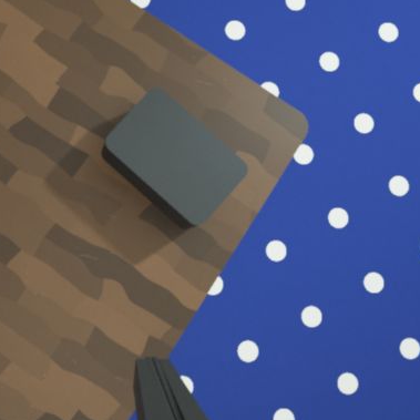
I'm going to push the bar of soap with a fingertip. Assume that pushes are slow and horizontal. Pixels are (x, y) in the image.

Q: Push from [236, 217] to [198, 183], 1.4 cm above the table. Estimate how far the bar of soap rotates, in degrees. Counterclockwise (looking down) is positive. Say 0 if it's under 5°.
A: 0
